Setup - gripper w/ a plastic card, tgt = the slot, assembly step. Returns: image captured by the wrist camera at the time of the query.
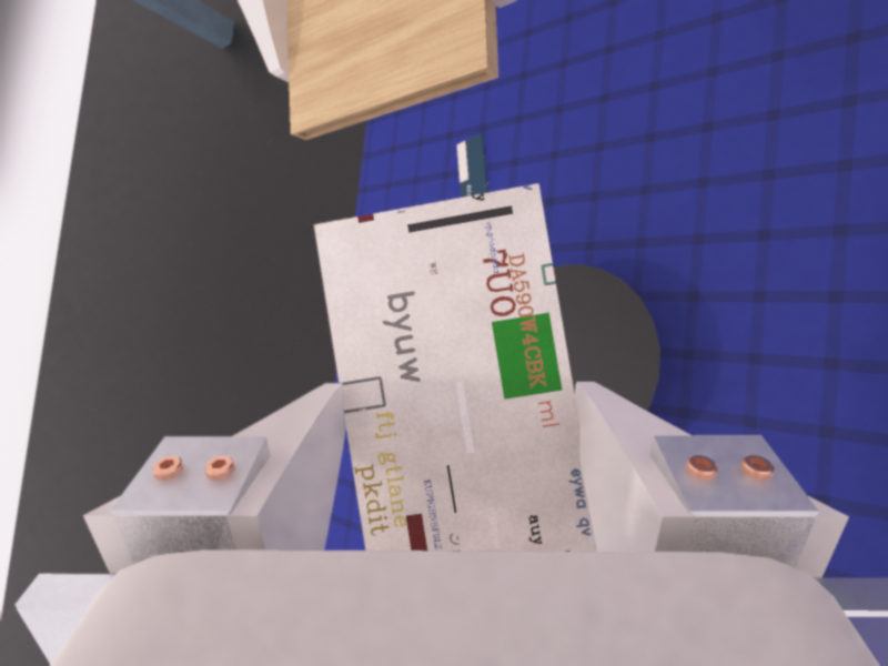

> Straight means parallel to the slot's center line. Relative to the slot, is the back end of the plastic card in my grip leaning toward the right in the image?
Yes
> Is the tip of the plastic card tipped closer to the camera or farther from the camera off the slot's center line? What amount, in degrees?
1° farther
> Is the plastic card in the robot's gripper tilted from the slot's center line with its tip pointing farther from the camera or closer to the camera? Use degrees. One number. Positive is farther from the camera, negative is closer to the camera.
+1
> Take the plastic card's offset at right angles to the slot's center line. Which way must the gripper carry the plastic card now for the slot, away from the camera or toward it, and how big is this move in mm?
Away from the camera, 1.4 mm.
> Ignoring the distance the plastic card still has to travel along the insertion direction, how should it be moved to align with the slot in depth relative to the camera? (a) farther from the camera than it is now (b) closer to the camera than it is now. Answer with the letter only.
a
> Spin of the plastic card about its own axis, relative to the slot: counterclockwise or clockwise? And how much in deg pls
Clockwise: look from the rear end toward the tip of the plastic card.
28° clockwise
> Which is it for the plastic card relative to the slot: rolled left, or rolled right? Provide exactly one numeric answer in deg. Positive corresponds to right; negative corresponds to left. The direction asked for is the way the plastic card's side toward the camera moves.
+28
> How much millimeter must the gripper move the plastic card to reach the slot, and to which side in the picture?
8.8 mm to the left
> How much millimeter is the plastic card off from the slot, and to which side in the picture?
8.8 mm to the right
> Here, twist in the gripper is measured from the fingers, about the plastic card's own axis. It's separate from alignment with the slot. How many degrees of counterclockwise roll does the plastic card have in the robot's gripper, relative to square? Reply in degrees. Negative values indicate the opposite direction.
+3
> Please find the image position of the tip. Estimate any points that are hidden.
(424, 204)
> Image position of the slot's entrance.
(384, 108)
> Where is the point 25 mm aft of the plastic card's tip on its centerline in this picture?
(441, 308)
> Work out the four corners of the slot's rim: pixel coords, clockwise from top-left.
(297, 134), (484, 71), (490, 76), (305, 137)
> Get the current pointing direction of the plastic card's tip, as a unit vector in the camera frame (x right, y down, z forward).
[-0.16, -0.99, 0.03]
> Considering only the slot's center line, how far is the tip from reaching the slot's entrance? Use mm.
23.6 mm
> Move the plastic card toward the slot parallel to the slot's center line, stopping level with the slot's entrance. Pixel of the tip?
(420, 105)
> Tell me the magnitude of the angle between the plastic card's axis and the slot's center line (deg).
7
